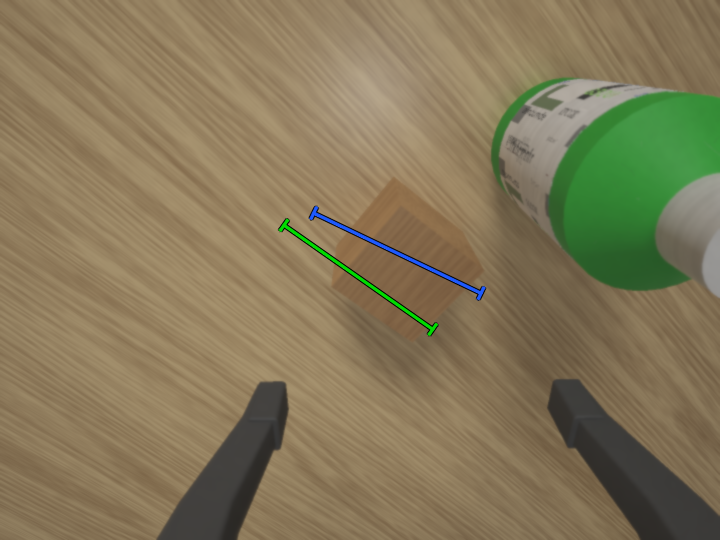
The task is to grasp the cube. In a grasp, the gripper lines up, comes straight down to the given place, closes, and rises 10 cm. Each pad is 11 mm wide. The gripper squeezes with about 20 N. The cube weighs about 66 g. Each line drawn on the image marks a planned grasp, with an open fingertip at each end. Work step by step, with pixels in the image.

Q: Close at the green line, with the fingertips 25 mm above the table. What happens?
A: Open fingertips: (284, 225) and (432, 329)
Way in: clear.
The fingers overlap it by 23 mm from their tips.
Width at the pads: 48 mm
Once gripped, the pads press on it head-on.
Weight: about 66 g
Center of mass: (402, 256), 22 mm horizontally from the middle of where it's gripped
The pads can hold that.
Answer: It's held firmly, and lifts cleanly.
